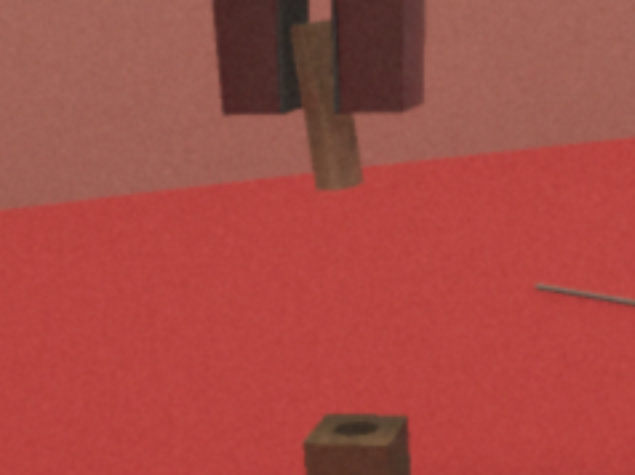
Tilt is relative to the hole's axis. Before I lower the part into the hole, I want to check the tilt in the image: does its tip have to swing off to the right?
No
